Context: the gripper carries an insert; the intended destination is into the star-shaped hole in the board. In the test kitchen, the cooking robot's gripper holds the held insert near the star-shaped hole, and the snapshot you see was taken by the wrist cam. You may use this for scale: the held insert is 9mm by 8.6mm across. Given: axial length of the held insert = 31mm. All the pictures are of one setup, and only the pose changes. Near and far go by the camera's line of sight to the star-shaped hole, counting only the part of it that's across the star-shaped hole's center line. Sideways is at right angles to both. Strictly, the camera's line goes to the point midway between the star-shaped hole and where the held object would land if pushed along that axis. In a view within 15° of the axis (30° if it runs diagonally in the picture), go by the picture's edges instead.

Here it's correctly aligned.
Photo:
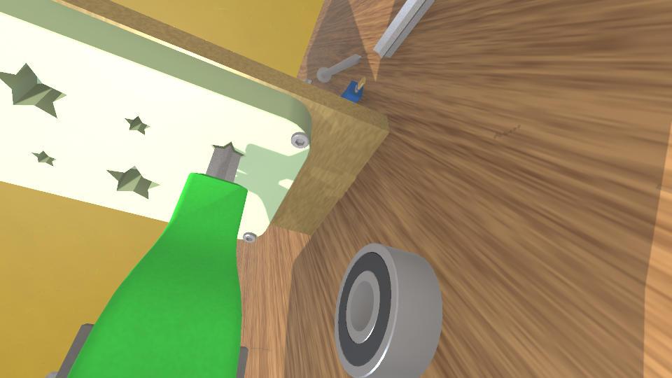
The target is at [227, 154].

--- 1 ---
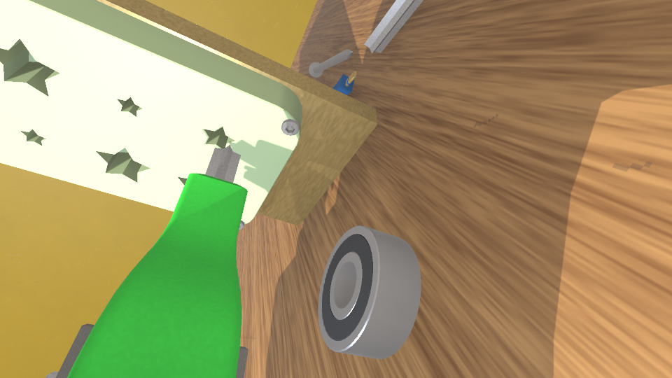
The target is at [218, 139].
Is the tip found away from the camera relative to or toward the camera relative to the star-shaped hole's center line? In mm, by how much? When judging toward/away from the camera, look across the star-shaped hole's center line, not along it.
0 mm
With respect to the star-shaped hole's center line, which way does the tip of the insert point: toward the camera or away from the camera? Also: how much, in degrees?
0°
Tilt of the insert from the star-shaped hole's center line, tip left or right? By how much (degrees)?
0°
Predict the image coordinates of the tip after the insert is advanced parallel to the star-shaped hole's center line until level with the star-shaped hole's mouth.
[230, 143]
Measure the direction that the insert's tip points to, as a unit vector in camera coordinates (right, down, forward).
[0.00, -0.73, 0.68]

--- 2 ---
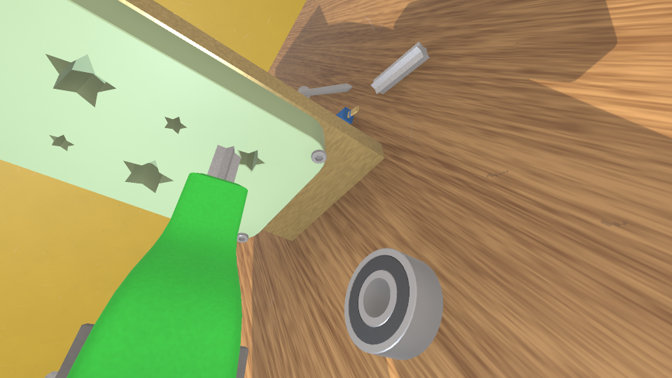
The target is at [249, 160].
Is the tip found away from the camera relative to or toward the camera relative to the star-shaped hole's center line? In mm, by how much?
toward, 9 mm
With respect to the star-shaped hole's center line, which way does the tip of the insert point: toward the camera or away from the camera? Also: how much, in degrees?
toward, 3°
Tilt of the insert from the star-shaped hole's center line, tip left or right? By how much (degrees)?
right, 3°
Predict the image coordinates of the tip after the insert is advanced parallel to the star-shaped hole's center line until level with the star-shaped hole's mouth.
[231, 138]
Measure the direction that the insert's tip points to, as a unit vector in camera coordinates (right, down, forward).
[0.00, -0.73, 0.68]

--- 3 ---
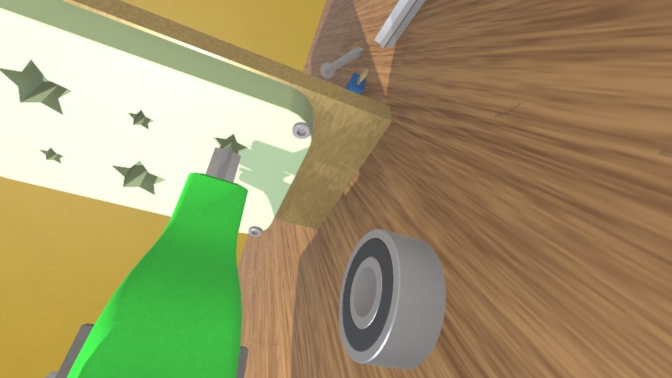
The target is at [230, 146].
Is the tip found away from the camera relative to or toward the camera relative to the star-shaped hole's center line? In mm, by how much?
away, 2 mm
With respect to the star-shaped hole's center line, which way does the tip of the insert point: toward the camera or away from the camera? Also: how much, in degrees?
0°
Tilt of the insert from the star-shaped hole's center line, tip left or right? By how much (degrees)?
0°
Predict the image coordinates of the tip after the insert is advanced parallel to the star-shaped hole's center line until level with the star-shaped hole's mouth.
[228, 149]
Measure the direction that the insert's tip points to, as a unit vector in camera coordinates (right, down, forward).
[0.00, -0.73, 0.68]

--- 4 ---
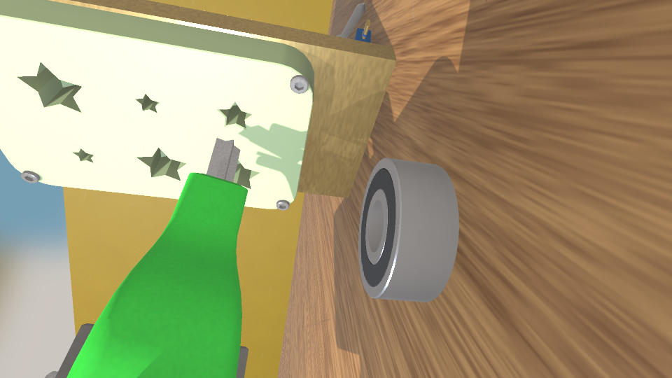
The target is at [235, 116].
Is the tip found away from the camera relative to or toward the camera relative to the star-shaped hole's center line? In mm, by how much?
away, 5 mm
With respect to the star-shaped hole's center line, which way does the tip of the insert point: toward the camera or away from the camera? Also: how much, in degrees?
toward, 9°
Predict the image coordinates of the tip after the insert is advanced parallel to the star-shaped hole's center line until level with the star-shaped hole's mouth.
[232, 126]
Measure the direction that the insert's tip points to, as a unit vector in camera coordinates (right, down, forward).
[0.02, -0.83, 0.55]

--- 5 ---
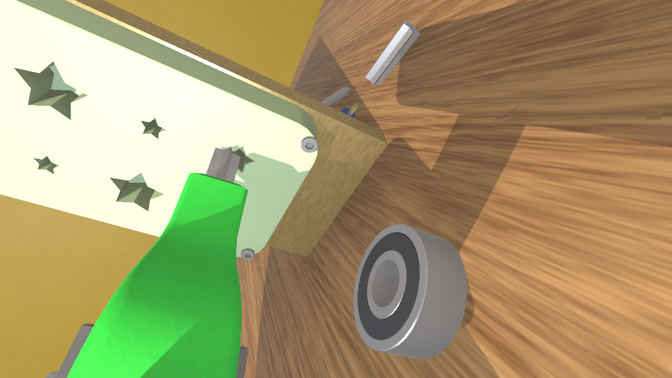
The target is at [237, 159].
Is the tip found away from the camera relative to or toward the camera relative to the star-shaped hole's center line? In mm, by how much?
toward, 2 mm
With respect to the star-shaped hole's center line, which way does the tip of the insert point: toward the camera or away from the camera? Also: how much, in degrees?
toward, 11°
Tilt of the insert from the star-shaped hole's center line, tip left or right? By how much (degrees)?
0°
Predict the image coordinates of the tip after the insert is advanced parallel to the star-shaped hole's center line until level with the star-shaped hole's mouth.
[228, 151]
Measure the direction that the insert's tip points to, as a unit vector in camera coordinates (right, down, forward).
[0.00, -0.73, 0.68]

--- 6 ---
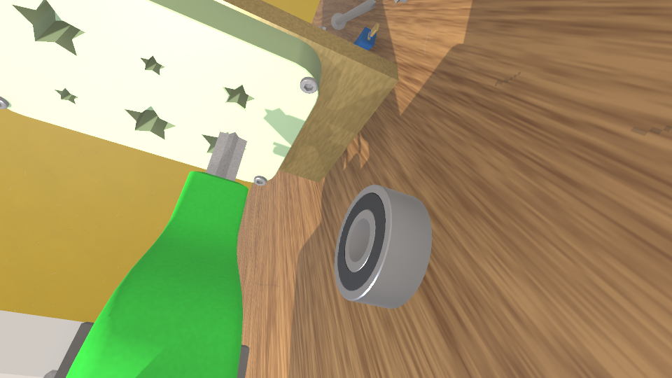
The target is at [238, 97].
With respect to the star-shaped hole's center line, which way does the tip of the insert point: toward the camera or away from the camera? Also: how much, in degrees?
toward, 13°
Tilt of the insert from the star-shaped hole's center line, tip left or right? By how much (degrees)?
right, 1°
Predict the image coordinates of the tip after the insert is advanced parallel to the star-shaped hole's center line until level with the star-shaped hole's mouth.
[245, 98]
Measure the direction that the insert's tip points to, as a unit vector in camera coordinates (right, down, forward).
[0.16, -0.90, 0.40]

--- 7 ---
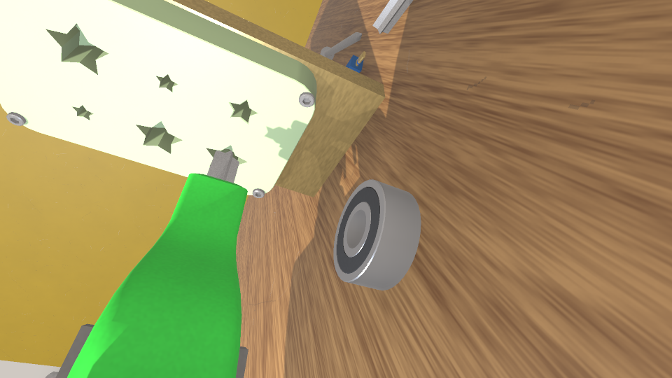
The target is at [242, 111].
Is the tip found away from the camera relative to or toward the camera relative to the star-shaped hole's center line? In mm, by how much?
away, 1 mm
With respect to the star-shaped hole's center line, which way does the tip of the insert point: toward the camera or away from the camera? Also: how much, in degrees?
away, 7°
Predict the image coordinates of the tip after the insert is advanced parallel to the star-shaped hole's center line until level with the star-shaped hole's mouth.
[240, 114]
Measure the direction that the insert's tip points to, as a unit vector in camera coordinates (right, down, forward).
[-0.04, -0.66, 0.75]
